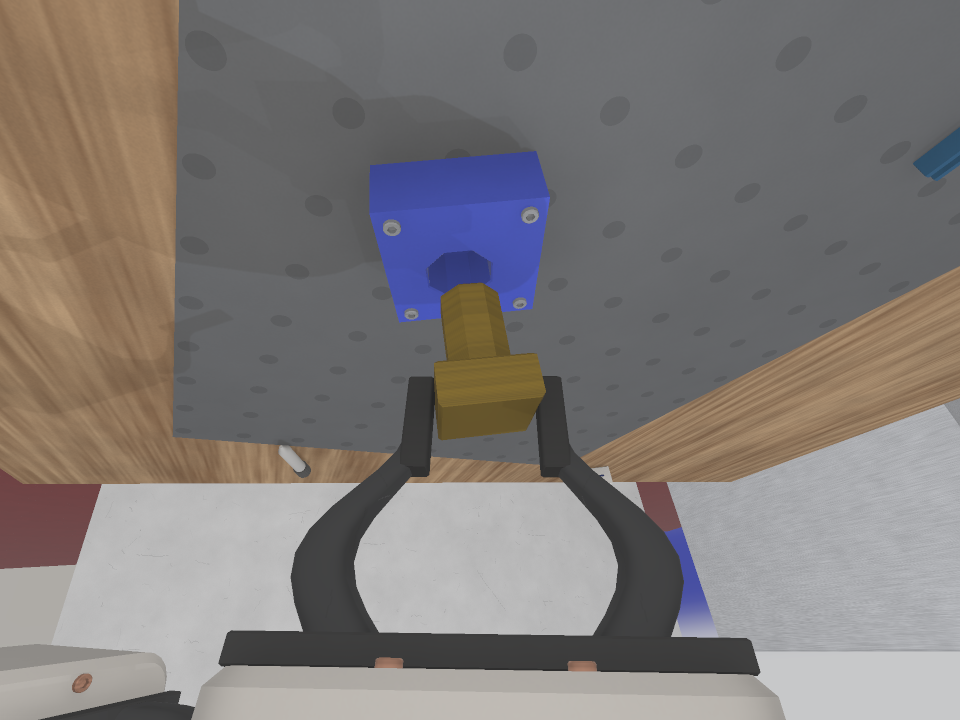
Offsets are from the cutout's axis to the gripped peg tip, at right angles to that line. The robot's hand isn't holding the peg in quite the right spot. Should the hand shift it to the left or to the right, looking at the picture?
It should shift it to the left.

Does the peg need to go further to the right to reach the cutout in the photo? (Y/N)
N

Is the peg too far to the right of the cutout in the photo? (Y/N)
Y

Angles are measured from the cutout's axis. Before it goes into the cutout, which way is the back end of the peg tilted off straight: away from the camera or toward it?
The back end is tilted 3° away from the camera.

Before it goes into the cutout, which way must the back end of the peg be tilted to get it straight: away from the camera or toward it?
The back end must be tilted 3° toward the camera.
